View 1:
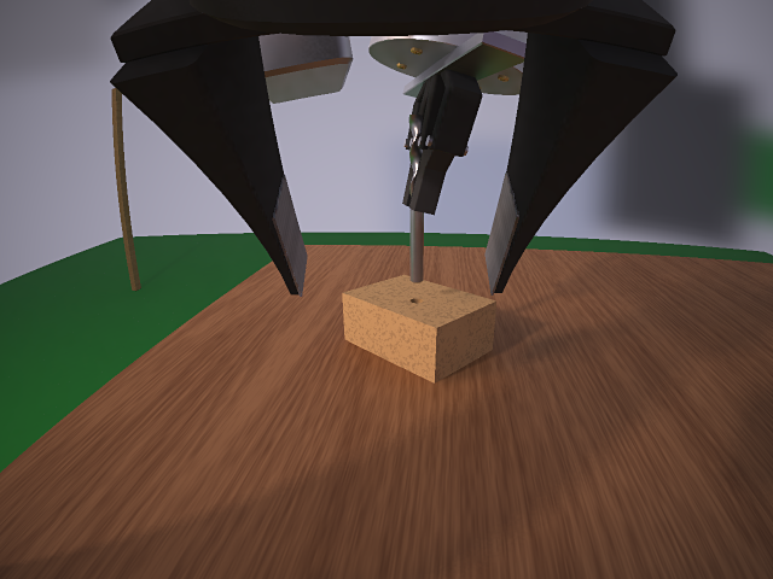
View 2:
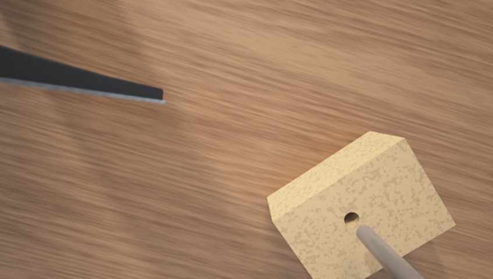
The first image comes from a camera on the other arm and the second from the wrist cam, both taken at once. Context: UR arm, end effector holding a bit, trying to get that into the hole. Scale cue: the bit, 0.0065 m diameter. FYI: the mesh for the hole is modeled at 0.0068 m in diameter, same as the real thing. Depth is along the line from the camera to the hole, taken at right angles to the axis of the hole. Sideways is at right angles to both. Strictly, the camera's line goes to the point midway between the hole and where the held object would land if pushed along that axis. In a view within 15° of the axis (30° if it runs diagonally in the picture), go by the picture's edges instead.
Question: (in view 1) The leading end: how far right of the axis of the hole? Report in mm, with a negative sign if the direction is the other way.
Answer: 0
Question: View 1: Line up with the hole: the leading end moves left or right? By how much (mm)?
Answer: 0 mm
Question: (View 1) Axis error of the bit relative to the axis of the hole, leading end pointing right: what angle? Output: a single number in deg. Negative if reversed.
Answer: 0.1
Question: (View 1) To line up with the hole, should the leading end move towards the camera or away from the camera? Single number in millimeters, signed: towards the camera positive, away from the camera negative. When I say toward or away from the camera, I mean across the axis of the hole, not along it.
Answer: 0
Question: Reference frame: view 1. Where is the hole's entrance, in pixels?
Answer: (416, 300)
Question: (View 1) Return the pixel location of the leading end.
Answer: (416, 281)
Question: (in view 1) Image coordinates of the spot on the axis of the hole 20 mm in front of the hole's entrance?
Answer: (416, 261)
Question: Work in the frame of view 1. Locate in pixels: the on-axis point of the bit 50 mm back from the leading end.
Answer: (416, 178)
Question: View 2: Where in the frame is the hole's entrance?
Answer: (351, 219)
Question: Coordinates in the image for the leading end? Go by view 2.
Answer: (363, 231)
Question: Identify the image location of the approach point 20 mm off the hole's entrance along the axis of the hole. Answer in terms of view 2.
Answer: (377, 247)
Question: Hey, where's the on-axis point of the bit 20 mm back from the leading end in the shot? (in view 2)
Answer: (396, 267)
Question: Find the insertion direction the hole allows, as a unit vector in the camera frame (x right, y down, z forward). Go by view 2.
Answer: [0.00, -0.14, 0.99]
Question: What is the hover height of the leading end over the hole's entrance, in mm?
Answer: 10 mm
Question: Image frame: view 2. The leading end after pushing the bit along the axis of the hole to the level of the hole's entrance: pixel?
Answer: (351, 219)
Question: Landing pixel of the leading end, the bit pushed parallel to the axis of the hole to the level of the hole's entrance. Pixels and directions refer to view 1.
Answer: (416, 300)
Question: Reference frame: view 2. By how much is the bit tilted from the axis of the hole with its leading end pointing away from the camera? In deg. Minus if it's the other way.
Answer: 0.1
